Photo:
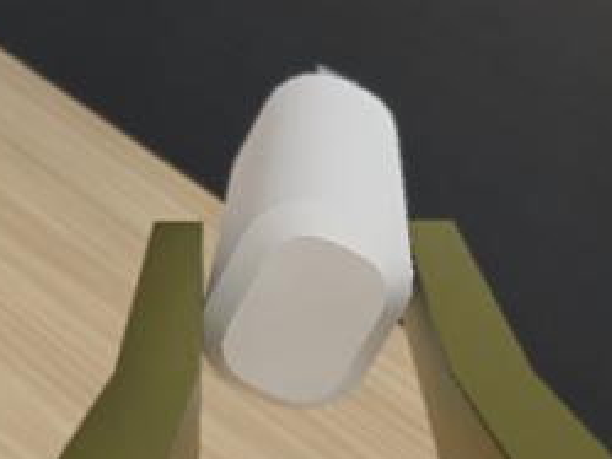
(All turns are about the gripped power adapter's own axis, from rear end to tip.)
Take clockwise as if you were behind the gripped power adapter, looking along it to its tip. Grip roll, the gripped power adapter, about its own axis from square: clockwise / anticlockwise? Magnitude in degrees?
Clockwise, 25°
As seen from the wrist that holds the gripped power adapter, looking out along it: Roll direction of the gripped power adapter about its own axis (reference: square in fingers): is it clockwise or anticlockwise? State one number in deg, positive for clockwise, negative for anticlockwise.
+25
